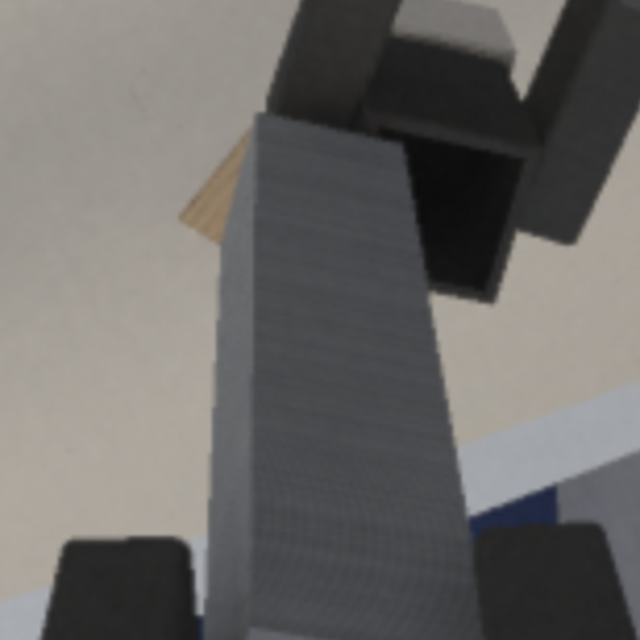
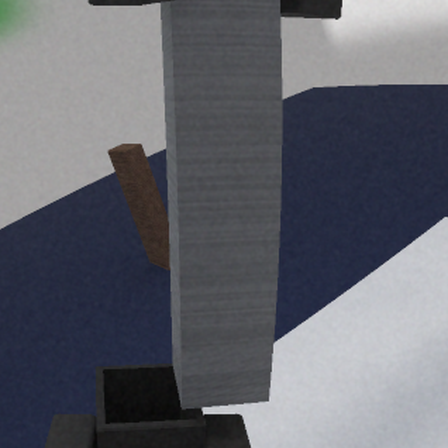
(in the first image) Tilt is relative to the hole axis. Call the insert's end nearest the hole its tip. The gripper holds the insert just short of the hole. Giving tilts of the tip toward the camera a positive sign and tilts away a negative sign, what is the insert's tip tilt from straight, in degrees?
+7°
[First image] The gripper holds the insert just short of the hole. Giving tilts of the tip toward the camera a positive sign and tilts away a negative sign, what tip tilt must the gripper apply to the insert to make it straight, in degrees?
-7°
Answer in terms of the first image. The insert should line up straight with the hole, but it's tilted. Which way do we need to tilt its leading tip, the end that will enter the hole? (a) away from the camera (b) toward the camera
a
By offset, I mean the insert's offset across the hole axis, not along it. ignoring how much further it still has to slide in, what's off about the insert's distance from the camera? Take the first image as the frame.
it's too close
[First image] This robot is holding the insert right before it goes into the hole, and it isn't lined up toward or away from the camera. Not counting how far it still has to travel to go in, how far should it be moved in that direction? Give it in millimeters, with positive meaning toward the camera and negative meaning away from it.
-4.4 mm
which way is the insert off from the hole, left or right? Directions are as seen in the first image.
left
